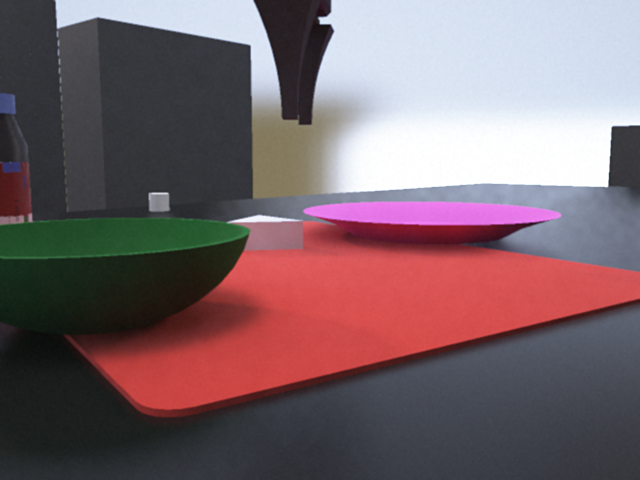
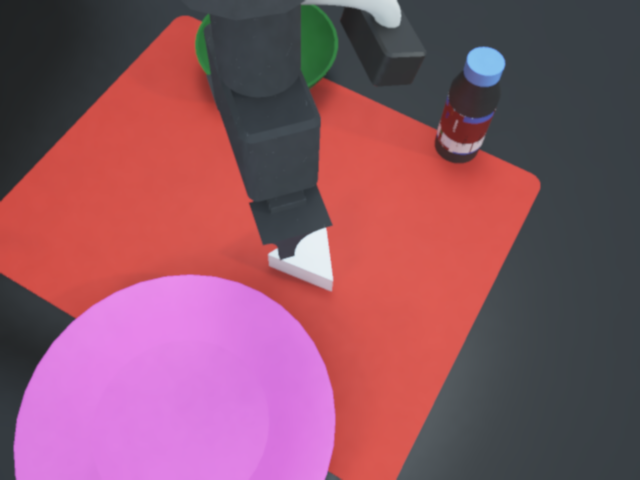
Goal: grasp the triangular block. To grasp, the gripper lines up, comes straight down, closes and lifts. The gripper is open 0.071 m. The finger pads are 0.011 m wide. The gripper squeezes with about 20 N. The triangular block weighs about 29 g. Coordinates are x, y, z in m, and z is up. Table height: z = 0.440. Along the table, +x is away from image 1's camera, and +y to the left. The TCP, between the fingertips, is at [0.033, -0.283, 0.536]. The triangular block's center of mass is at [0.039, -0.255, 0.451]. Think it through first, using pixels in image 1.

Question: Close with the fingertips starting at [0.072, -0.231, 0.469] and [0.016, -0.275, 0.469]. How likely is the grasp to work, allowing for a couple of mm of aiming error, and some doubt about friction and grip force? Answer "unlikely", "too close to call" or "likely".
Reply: Open fingertips: [237, 206] and [287, 212]
Their height above the table: 0.029 m
Way in: clear.
Between the pads: nothing. They close 0.007 m short of it.
Answer: unlikely
